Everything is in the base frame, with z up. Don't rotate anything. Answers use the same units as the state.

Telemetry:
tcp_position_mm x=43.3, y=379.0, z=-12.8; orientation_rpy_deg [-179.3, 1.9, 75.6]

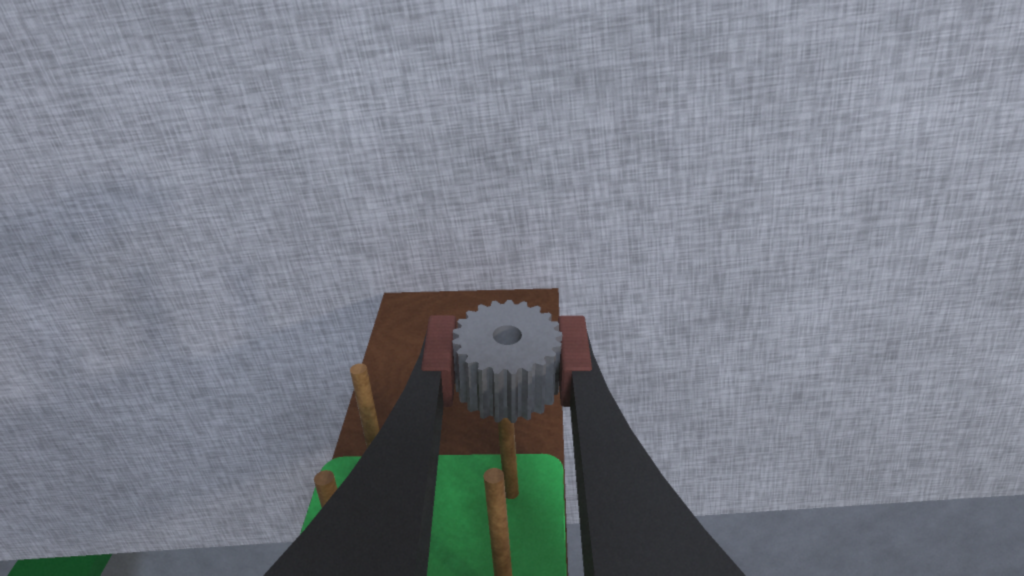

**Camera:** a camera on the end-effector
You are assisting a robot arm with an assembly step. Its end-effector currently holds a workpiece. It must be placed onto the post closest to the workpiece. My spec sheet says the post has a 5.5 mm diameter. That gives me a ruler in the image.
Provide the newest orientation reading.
[-179.3, 1.9, 75.6]
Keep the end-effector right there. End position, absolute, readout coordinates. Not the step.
x=43.3, y=379.0, z=-12.8
